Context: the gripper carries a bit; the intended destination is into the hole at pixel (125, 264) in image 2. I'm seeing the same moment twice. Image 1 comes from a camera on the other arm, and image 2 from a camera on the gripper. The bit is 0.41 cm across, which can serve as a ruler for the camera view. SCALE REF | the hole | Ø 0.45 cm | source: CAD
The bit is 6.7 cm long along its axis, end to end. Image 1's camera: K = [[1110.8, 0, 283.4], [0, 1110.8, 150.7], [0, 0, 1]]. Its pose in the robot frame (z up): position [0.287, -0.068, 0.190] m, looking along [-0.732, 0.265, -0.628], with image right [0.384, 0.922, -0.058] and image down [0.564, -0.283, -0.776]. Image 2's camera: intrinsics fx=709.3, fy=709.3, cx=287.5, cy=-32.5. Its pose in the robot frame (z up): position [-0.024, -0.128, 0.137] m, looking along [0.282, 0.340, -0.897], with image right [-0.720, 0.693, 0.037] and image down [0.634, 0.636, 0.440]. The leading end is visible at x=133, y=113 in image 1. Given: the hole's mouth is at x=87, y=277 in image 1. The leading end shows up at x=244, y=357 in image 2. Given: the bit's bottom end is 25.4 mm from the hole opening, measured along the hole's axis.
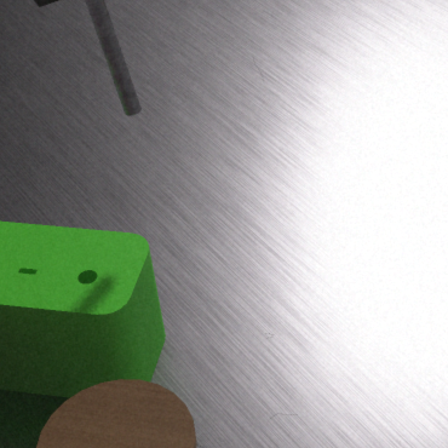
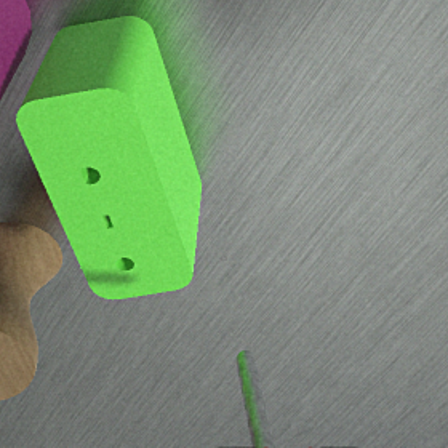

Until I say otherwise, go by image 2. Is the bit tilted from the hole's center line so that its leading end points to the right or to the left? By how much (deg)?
Left, 7°

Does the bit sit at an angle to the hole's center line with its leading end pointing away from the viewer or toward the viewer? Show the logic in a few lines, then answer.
If it were straight, the bit would be seen about 55° from end-on
It's seen about 38° from end-on
Its tail end leans 55 - 38 = 17° toward the viewer, so its leading end points away from the viewer
So: Away
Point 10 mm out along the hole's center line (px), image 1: x=79, y=245
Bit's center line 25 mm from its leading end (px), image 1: x=98, y=12
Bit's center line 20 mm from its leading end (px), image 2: x=259, y=429
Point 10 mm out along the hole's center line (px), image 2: x=118, y=299
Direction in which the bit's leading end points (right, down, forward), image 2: [-0.20, -0.15, 0.97]
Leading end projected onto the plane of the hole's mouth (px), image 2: x=246, y=262
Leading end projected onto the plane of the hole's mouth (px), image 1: x=148, y=194

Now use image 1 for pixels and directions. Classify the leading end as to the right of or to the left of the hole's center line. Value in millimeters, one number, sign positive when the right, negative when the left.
17.9

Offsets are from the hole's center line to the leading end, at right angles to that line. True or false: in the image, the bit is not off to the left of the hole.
True
